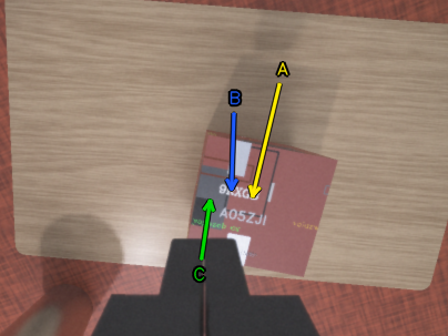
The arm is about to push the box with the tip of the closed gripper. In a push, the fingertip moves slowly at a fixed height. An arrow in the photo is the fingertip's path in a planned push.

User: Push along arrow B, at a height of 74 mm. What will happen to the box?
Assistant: It slides, and turns counterclockwise by about 20° (seen from above).
